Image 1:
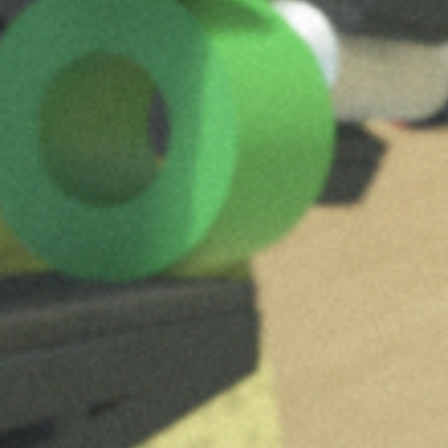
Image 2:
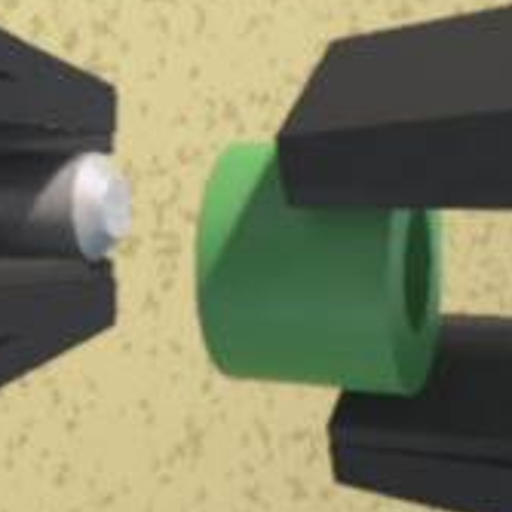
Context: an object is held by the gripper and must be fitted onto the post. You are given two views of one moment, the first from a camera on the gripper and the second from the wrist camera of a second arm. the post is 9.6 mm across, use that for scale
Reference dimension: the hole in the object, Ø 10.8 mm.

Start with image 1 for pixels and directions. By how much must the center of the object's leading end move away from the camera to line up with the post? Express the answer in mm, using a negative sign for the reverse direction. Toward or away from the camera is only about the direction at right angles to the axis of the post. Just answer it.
-0.1
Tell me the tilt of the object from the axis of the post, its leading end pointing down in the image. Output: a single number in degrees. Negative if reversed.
-1.0
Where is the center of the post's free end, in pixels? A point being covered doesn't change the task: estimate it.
[271, 60]
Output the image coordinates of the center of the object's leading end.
[209, 124]
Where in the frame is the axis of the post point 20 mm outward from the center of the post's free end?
[147, 53]
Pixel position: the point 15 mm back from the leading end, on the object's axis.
[106, 129]
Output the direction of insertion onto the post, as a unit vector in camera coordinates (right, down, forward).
[0.51, 0.02, 0.86]
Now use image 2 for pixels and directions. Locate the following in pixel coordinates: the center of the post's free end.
[116, 206]
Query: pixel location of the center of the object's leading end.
[234, 259]
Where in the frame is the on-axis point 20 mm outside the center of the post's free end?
[340, 208]
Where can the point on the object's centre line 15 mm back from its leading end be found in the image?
[410, 266]
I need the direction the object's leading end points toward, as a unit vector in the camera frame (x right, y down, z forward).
[-0.88, -0.02, 0.47]
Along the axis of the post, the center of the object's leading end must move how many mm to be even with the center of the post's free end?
10.1 mm
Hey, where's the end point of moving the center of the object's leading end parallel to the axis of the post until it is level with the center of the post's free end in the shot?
[127, 256]
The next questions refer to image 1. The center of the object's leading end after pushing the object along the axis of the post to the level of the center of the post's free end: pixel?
[268, 124]
